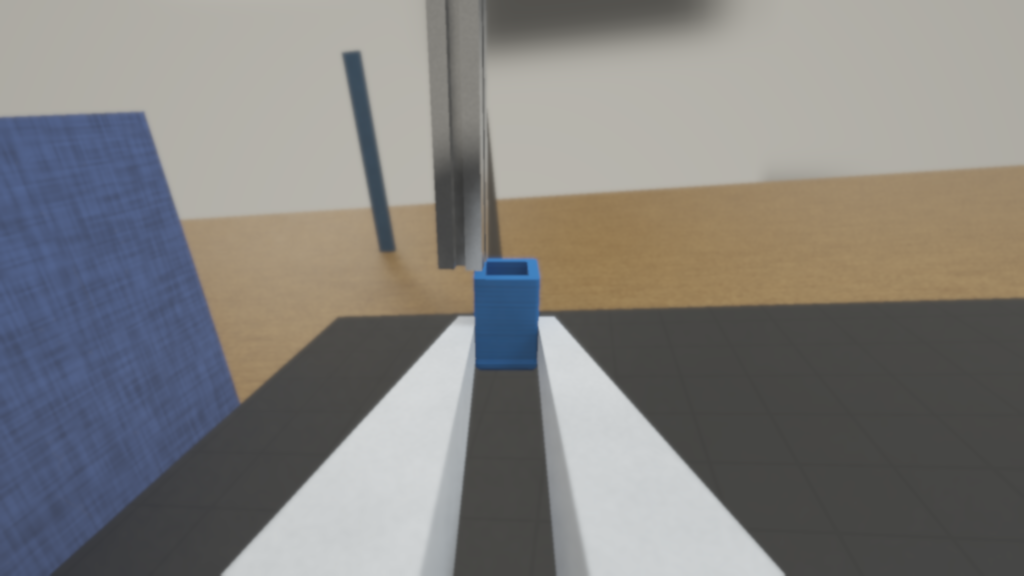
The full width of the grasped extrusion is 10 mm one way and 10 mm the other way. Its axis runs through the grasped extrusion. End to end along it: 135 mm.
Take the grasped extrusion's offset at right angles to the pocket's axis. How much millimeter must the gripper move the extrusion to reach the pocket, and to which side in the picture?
10.2 mm to the right
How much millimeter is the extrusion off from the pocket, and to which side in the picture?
10.2 mm to the left
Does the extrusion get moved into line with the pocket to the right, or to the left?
right
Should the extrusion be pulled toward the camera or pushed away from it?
pushed
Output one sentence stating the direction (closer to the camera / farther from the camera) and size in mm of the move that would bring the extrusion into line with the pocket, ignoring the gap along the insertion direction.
Move it 4.4 mm farther from the camera.
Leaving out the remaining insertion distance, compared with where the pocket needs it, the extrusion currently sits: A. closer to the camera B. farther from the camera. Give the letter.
A
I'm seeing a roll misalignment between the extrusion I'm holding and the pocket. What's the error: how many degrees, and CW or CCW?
6° CW
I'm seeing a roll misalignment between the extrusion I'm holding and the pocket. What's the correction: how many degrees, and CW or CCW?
6° CCW
